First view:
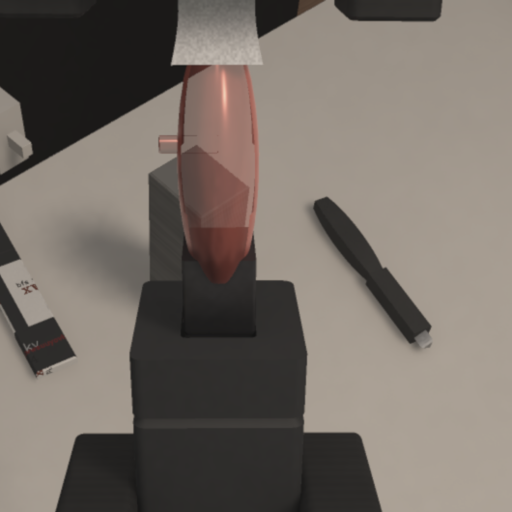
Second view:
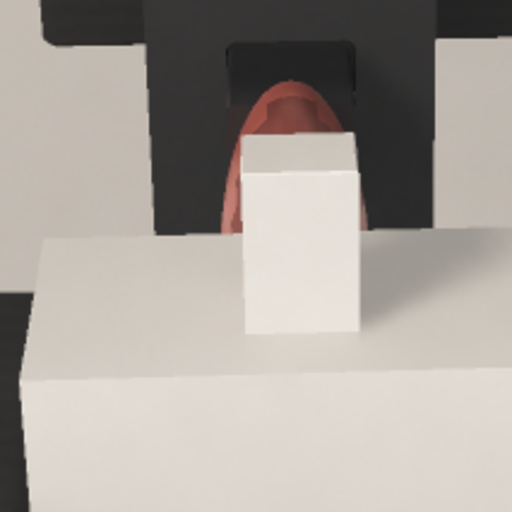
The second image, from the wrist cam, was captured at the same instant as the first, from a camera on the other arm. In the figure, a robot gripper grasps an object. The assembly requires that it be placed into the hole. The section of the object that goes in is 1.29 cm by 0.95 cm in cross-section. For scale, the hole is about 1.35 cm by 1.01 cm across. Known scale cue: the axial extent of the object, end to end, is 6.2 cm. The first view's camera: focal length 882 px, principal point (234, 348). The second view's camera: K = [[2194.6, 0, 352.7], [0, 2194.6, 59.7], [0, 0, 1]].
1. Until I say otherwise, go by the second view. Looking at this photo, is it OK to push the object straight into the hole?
Yes. It's lined up and straight, so push it straight in.

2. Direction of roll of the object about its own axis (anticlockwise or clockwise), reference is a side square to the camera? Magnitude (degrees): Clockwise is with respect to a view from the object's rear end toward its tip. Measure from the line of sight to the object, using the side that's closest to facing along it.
1 deg clockwise
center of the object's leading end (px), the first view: (219, 315)
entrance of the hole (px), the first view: (218, 316)
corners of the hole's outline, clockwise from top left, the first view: (183, 297), (253, 296), (256, 337), (180, 337)
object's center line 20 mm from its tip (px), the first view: (218, 174)
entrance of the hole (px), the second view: (292, 118)
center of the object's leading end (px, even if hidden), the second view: (290, 117)
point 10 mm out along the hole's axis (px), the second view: (293, 177)
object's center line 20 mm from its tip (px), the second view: (294, 244)
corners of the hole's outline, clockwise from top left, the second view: (225, 42), (355, 39), (356, 190), (230, 193)
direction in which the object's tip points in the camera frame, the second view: [-0.04, -0.43, 0.90]
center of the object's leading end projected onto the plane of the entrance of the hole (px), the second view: (290, 116)
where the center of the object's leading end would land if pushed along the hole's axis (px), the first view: (219, 316)
